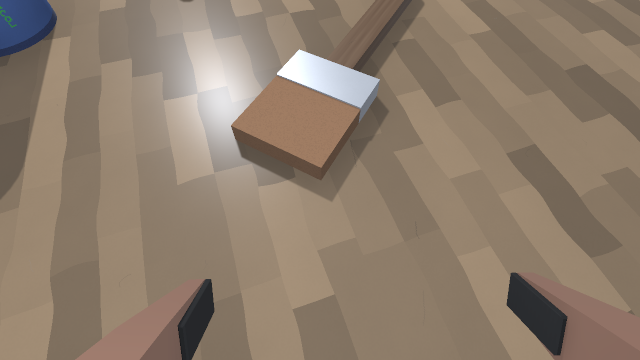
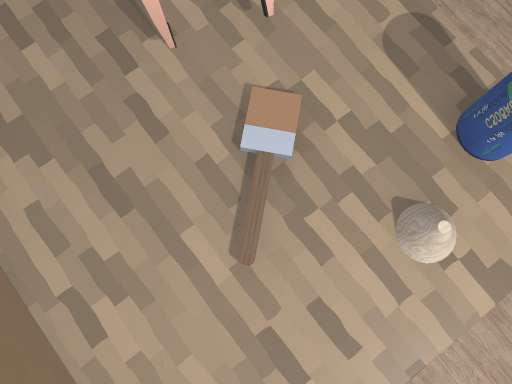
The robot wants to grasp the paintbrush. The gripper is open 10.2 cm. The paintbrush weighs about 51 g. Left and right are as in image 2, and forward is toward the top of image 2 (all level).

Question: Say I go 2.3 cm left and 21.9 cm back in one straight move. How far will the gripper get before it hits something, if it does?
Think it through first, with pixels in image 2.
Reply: Path of the gripper's tip: (221, 31) to (194, 233)
Height above the table: 3.0 cm to 3.0 cm
Nothing is in the way.
Answer: All the way
